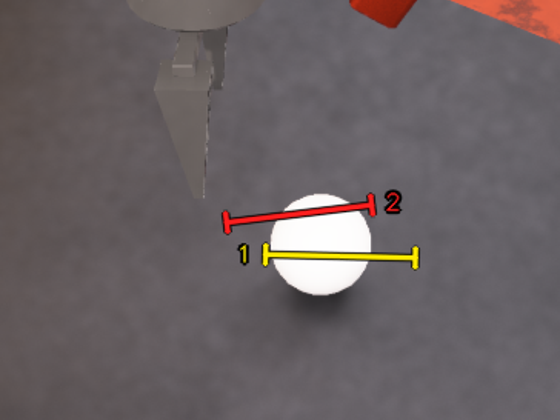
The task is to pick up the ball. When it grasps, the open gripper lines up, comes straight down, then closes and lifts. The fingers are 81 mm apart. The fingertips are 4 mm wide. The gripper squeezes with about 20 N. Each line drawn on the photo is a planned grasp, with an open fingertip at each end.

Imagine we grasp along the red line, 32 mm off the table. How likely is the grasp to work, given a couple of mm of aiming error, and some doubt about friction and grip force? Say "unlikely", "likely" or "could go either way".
unlikely
